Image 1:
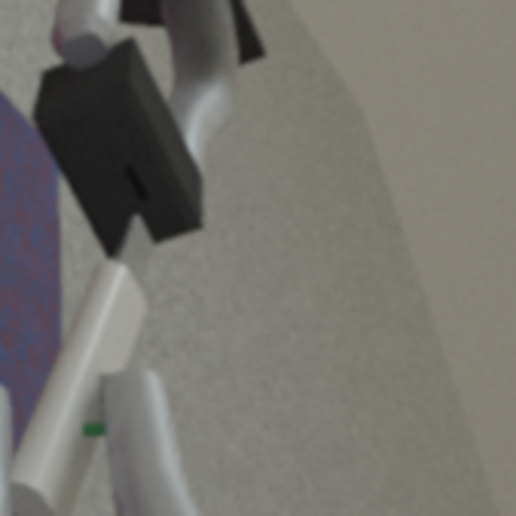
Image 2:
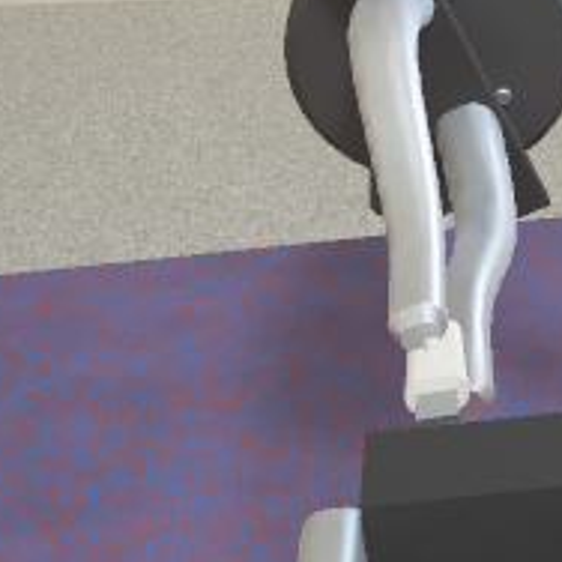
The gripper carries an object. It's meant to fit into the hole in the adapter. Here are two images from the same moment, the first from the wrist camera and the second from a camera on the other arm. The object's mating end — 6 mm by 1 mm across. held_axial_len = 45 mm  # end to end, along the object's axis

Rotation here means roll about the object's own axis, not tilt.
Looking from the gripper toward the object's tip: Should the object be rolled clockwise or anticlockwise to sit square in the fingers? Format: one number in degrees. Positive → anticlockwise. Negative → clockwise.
-21
